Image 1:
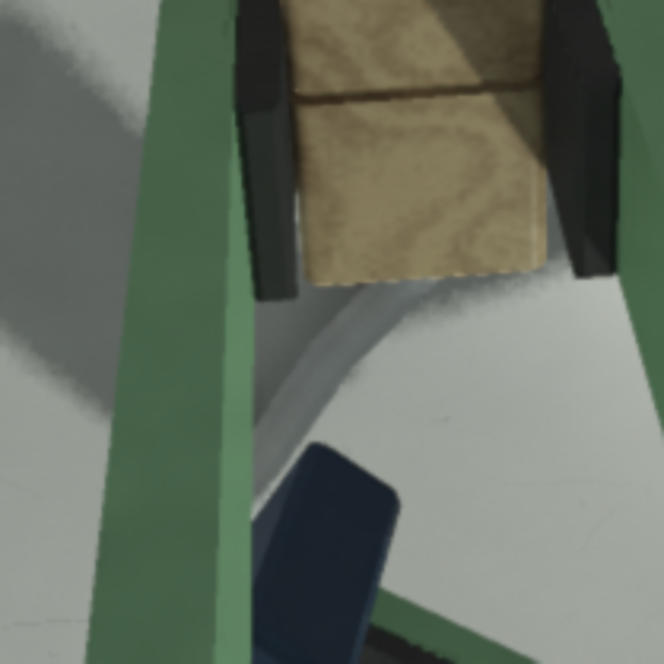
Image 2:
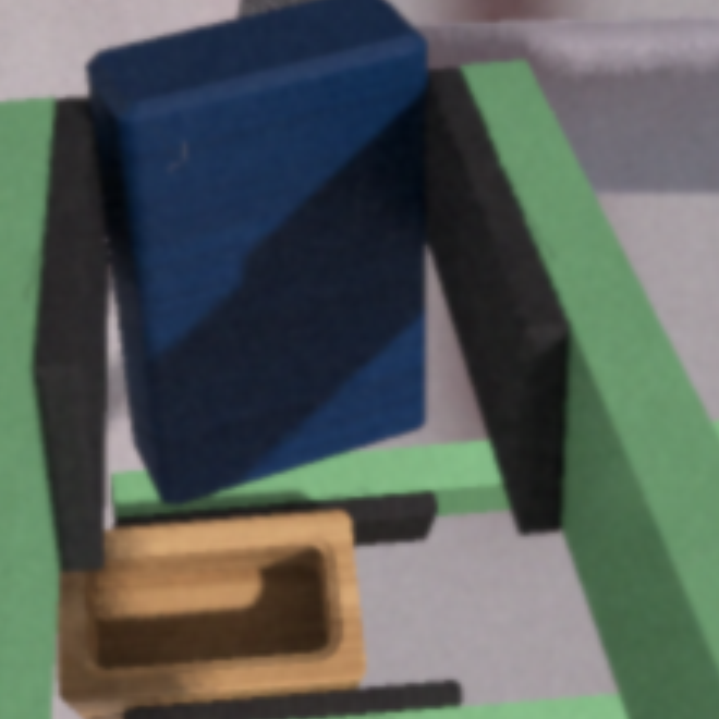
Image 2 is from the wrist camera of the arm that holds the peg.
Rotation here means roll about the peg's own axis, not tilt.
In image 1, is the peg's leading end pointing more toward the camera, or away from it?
Toward
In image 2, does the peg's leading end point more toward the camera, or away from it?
Away
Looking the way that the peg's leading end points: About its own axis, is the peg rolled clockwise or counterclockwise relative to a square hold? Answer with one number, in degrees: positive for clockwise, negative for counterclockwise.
-17
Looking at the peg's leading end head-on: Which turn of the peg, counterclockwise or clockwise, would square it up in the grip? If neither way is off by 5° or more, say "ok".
Counterclockwise
